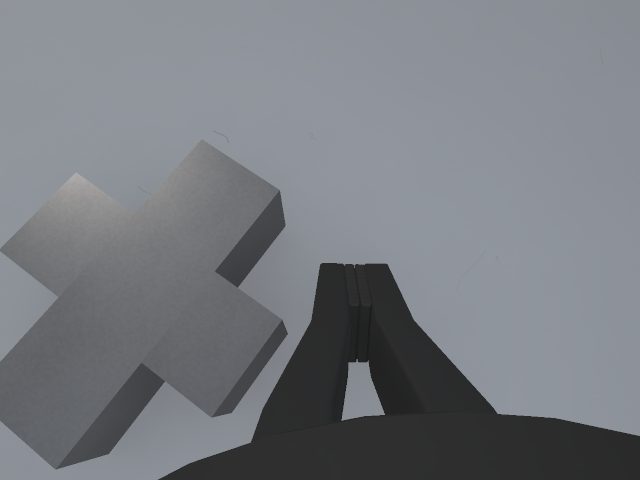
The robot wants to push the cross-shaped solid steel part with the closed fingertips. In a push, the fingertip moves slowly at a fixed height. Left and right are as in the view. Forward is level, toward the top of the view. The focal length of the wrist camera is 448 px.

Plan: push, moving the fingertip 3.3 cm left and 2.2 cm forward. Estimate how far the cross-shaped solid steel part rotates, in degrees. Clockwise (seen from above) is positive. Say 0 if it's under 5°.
-23

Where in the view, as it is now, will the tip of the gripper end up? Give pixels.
(230, 211)
